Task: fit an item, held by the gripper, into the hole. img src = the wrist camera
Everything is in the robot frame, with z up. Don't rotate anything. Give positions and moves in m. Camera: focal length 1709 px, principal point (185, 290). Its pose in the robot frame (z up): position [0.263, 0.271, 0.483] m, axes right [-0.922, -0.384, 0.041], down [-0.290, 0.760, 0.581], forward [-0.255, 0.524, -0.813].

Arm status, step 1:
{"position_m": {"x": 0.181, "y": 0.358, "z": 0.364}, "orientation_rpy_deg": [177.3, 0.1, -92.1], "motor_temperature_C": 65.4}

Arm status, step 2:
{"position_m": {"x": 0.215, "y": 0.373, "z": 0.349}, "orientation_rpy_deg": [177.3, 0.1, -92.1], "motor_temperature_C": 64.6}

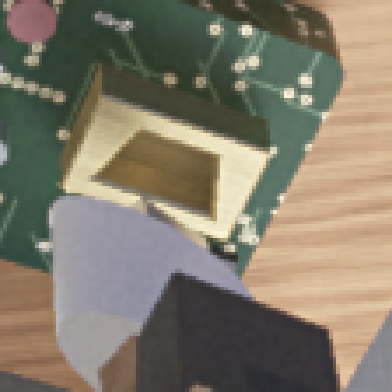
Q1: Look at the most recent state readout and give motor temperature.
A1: 64.6 C

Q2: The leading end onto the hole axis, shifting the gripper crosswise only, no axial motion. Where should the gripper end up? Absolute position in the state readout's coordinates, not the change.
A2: {"x": 0.215, "y": 0.369, "z": 0.349}

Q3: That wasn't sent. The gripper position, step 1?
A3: {"x": 0.181, "y": 0.358, "z": 0.364}
